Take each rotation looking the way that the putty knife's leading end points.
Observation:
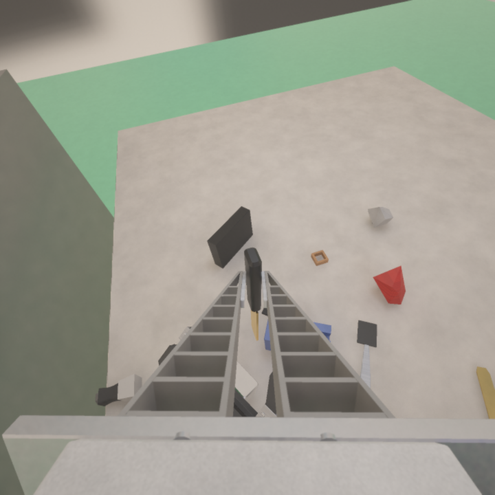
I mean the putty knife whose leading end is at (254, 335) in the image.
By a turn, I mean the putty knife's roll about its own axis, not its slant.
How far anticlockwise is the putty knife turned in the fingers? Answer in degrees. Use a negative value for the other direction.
18.0
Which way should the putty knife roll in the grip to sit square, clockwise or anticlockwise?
Clockwise
